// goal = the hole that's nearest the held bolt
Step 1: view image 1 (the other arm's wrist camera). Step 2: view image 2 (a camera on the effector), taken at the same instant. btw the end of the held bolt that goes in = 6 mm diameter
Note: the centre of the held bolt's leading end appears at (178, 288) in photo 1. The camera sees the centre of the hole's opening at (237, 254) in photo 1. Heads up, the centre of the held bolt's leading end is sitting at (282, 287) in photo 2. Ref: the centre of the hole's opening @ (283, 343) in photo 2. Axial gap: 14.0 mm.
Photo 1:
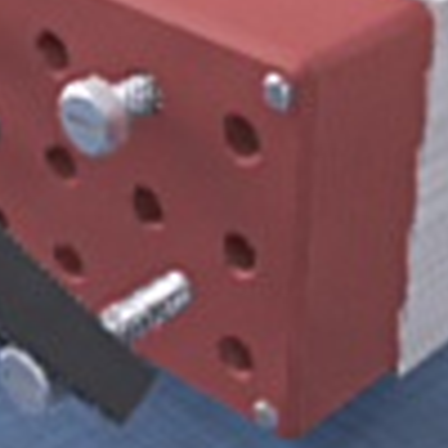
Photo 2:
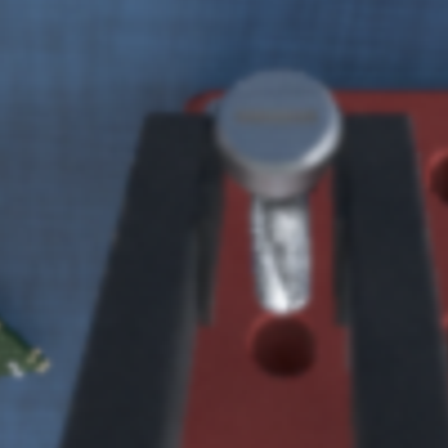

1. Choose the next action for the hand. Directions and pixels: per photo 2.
It's lined up and straight, so push it straight in.
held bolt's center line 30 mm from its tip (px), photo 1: (39, 374)
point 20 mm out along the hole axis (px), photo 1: (152, 305)
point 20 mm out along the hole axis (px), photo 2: (281, 258)
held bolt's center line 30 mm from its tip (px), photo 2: (277, 136)
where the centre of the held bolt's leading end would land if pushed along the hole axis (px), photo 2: (284, 346)
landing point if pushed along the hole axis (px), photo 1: (237, 252)
